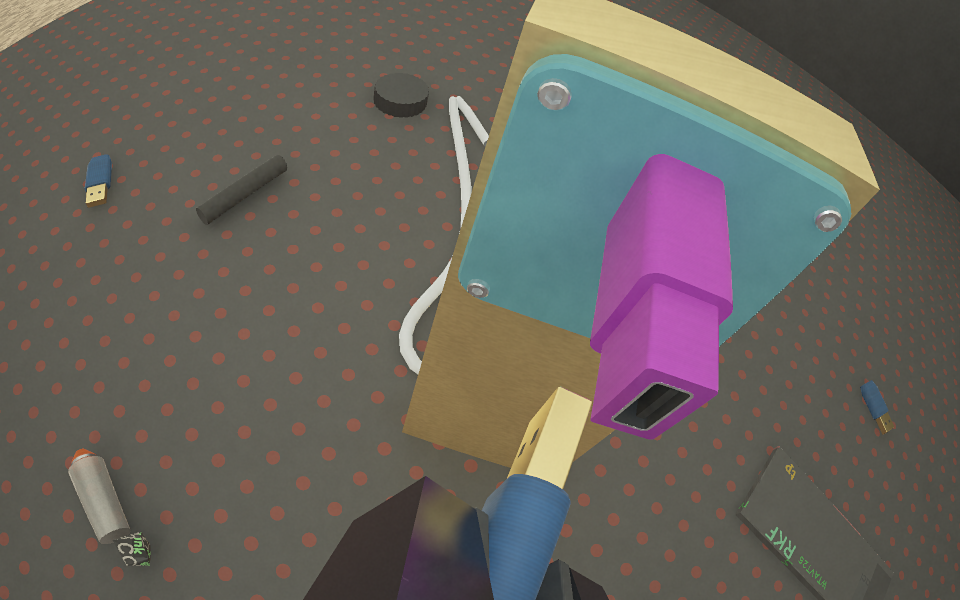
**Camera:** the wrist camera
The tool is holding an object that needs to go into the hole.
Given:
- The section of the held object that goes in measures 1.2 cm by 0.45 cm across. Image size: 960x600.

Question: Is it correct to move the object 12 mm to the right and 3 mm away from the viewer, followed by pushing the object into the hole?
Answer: No. Swing the object's tail end 7° to the right and 3° away from the viewer, pivoting on its tip. Then make that move, and guide it straight in.
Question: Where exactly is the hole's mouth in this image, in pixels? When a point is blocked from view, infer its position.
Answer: (650, 408)
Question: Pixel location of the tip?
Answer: (559, 411)
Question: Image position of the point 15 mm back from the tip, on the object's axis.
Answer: (518, 520)
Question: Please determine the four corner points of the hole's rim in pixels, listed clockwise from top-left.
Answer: (612, 419), (656, 382), (692, 394), (644, 429)
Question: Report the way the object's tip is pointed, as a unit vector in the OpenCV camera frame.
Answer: [0.37, -0.73, 0.57]
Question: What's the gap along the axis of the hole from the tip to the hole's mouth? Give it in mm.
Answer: 4 mm
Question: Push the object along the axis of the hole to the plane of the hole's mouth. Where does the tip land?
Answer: (565, 384)
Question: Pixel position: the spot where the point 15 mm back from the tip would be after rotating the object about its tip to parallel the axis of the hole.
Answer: (534, 526)
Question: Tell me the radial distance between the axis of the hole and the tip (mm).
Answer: 12
